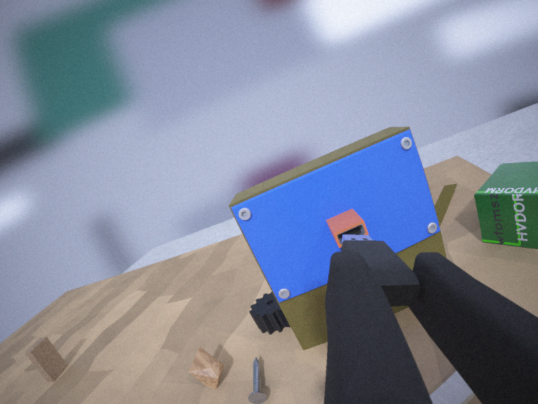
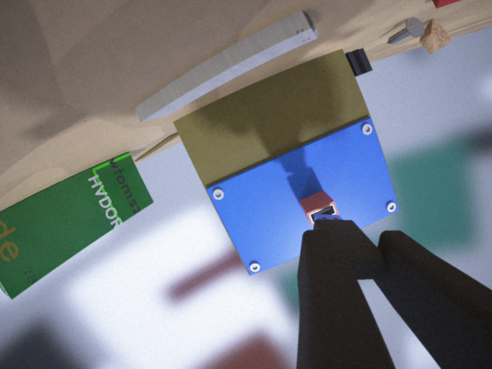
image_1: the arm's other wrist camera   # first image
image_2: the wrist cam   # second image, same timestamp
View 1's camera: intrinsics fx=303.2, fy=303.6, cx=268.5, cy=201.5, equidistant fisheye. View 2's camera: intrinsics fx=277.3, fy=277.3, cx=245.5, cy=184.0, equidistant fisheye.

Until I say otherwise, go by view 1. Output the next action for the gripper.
Turn the grasped flash drive 27° anticlockwise, as seen from its tail end. Then guide it straight in.
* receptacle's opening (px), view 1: (351, 234)
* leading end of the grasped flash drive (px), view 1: (355, 239)
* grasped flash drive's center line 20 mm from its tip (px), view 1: (368, 257)
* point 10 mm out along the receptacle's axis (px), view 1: (356, 241)
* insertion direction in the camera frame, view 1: [0.02, -0.22, 0.97]
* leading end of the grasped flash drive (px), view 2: (326, 218)
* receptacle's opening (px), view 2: (322, 213)
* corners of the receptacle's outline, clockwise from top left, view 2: (310, 214), (332, 204), (335, 212), (313, 222)
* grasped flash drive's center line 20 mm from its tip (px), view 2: (338, 235)
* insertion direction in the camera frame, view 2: [0.02, -0.22, 0.97]
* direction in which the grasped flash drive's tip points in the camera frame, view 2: [0.03, -0.22, 0.97]
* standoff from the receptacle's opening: 7 mm
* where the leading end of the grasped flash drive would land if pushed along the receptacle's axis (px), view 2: (322, 213)
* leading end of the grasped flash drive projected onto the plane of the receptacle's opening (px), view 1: (351, 234)

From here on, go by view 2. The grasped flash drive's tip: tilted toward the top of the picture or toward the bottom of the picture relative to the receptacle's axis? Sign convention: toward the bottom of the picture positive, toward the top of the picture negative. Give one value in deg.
0
